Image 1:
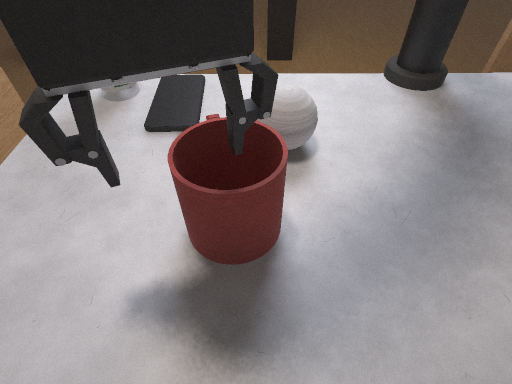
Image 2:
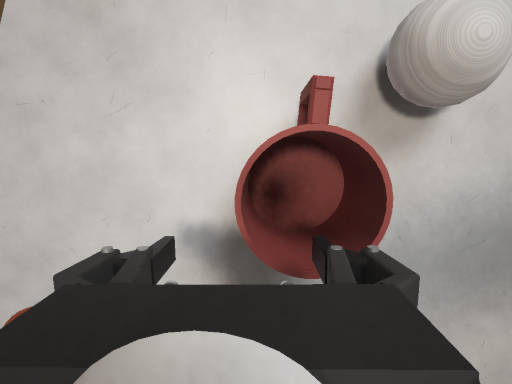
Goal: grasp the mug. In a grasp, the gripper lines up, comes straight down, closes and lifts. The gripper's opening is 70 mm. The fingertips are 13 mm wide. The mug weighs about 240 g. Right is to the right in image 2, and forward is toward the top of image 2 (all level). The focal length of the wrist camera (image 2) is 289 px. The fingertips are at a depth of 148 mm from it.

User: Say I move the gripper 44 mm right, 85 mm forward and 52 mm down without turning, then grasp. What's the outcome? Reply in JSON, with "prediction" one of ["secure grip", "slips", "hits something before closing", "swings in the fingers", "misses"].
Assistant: {"prediction": "secure grip"}
